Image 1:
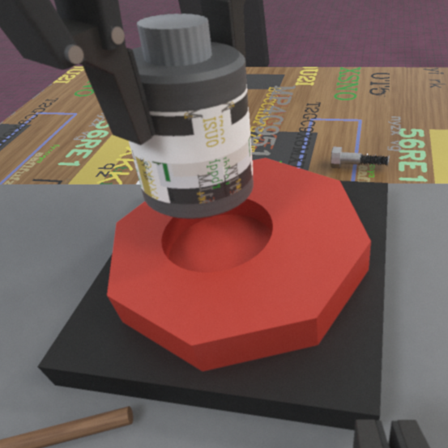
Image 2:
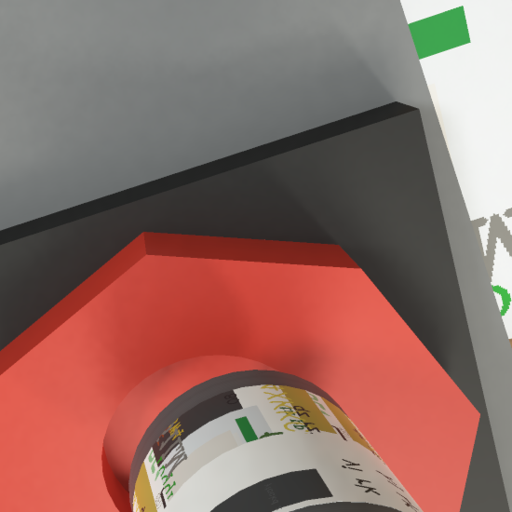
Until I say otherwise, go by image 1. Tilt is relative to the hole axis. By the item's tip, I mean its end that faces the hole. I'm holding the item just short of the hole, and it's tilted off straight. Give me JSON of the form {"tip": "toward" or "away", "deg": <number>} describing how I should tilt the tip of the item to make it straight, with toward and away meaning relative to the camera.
{"tip": "away", "deg": 4}

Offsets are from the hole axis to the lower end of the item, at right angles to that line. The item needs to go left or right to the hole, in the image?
Right

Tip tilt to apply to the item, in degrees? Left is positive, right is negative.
-5°

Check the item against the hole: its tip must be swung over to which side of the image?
Right

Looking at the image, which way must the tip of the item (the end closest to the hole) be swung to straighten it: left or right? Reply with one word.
right

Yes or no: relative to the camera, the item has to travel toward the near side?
Yes

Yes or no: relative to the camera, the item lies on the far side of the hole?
Yes

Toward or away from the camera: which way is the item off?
Away from the camera
